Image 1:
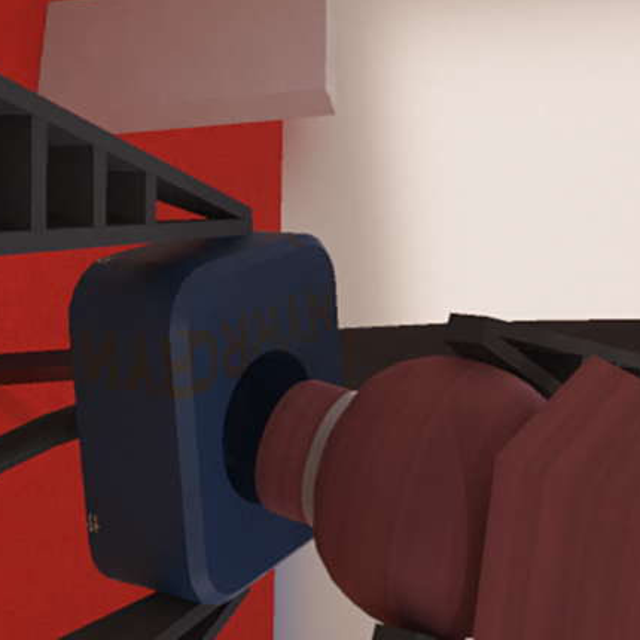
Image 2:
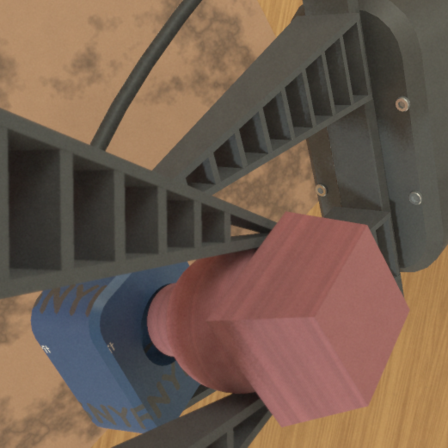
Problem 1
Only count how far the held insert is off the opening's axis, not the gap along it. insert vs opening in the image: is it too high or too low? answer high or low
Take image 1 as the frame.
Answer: low
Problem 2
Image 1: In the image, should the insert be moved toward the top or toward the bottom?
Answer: Top
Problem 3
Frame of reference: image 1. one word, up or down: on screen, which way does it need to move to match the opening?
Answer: up
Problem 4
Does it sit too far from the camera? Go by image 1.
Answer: Yes.
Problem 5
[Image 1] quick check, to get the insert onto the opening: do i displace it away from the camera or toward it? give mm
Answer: toward the camera, 0.9 mm
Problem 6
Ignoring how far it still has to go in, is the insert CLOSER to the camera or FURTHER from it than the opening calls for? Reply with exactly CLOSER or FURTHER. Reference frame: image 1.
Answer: FURTHER
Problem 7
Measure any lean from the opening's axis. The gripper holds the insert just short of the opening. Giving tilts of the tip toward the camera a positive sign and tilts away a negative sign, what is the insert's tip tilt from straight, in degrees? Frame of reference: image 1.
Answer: +8°
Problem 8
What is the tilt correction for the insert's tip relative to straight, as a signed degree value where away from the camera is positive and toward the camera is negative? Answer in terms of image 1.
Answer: +8°
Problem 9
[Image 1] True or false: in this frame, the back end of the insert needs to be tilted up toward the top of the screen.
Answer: True
